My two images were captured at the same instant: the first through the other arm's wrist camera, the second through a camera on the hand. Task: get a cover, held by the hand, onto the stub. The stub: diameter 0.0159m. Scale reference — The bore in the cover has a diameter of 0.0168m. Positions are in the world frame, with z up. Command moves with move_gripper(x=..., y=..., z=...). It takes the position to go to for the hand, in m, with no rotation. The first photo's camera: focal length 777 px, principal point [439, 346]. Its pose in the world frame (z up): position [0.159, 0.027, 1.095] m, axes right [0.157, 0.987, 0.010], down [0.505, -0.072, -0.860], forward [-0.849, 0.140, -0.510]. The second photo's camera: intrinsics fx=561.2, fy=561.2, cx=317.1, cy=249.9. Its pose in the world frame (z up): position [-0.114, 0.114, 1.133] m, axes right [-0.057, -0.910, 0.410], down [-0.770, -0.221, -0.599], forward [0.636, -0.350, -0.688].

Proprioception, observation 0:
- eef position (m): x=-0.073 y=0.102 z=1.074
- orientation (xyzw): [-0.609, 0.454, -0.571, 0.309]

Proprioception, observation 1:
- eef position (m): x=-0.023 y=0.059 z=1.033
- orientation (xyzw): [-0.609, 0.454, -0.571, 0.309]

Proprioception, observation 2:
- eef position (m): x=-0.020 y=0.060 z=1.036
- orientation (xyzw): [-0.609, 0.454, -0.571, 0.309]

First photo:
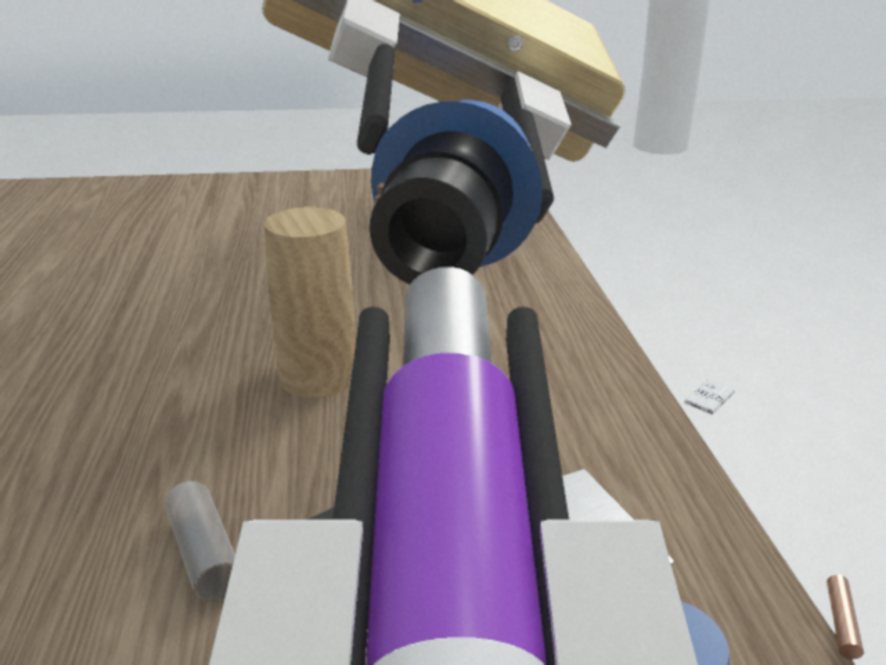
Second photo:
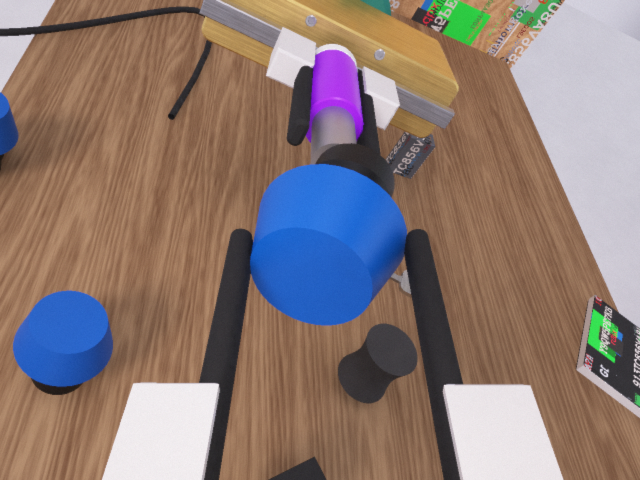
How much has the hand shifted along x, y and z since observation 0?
x=0.053 y=-0.042 z=-0.038
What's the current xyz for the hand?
x=-0.020 y=0.060 z=1.036
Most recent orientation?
[-0.609, 0.454, -0.571, 0.309]
